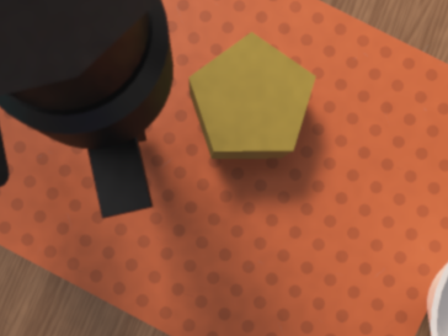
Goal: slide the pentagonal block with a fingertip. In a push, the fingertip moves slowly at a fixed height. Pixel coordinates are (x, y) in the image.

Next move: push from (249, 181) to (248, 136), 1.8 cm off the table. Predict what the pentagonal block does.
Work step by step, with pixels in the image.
In the image, it goes mostly up.
The center of mass is at (249, 104).
The push's line passes through the center of mass.
Pushing up, through the center of mass, slides it with almost no turn.
Answer: It slides along with almost no turn.
